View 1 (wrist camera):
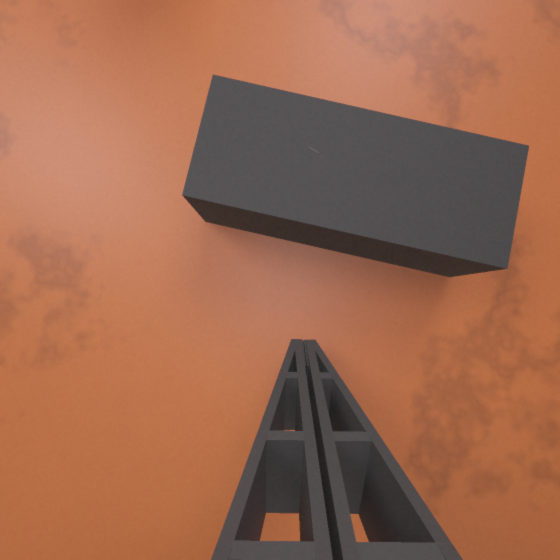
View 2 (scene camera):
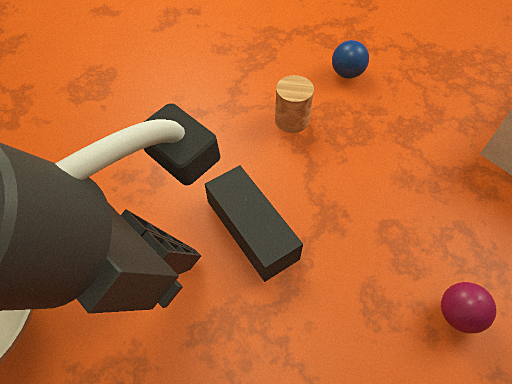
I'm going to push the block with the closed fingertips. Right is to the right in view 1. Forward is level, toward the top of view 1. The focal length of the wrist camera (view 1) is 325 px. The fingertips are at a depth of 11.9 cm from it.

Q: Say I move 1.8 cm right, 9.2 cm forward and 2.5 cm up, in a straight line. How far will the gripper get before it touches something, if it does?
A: About 3.6 cm

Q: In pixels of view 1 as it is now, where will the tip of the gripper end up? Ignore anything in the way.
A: (364, 69)
